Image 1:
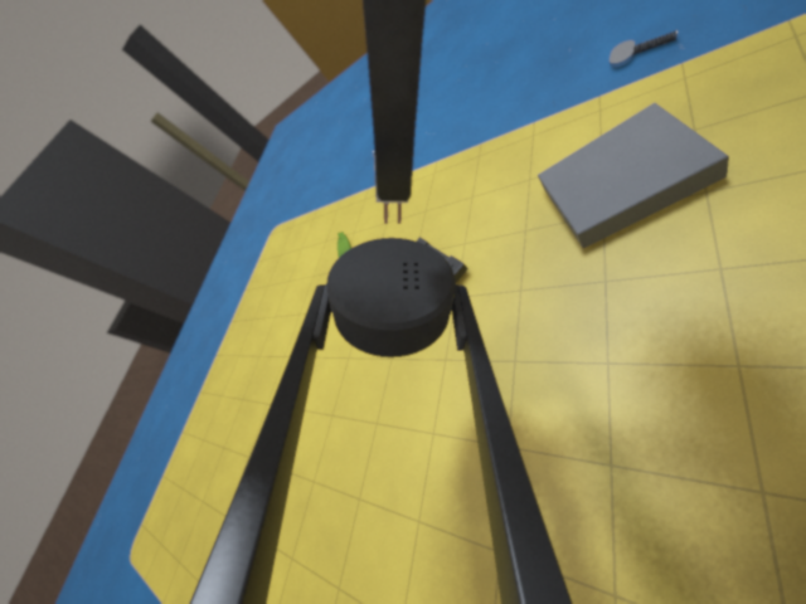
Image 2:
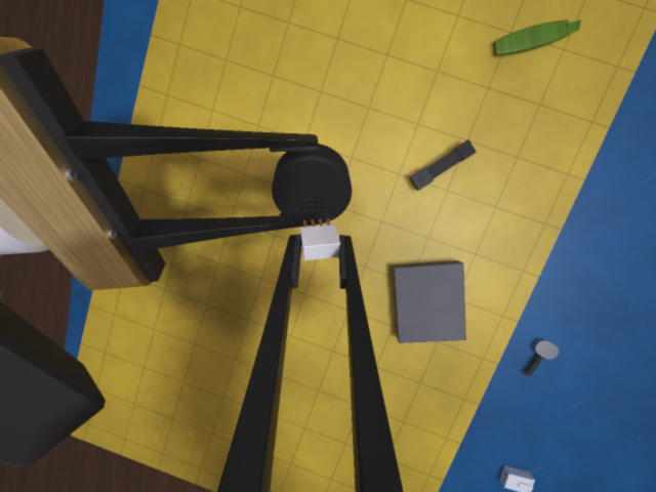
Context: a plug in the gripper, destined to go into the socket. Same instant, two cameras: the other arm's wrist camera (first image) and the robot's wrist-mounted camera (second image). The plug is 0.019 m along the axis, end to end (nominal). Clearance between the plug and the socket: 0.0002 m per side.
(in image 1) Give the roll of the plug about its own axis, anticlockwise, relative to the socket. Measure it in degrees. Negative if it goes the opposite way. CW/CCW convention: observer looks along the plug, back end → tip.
0

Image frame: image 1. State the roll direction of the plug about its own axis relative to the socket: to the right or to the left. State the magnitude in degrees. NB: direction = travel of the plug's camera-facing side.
0°

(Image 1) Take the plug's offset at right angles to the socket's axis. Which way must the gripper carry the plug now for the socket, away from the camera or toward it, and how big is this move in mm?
Toward the camera, 1.8 mm.

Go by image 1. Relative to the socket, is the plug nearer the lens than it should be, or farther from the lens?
Farther

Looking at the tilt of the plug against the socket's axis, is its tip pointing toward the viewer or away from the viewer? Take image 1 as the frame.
toward

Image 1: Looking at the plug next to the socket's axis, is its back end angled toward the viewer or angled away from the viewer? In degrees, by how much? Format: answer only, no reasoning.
6° away

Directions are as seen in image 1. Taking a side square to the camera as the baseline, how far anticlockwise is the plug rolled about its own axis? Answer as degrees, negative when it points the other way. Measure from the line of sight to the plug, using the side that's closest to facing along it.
-1

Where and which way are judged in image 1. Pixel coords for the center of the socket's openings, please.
(411, 275)

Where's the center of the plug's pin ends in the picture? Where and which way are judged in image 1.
(393, 213)

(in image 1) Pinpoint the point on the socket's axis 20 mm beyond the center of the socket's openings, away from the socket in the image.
(413, 223)

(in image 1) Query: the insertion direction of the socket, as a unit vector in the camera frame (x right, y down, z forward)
[-0.01, 0.66, 0.75]

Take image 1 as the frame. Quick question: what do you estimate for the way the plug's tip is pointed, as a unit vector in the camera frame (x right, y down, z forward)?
[-0.01, 0.73, 0.68]

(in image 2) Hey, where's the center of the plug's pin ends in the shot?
(316, 223)

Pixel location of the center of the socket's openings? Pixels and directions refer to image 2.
(312, 205)

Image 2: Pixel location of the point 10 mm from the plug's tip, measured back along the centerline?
(319, 237)

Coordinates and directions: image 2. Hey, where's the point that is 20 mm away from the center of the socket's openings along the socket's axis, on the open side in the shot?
(312, 230)

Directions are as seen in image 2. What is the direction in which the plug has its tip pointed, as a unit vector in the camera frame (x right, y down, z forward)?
[-0.15, -0.68, 0.72]

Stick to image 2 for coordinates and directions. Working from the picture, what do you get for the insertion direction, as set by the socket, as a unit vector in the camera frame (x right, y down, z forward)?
[-0.04, -0.69, 0.72]

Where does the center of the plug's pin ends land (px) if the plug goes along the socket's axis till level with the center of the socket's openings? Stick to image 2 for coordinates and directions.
(315, 196)

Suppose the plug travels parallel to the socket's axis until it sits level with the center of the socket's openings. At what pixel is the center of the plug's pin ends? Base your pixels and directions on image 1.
(393, 271)
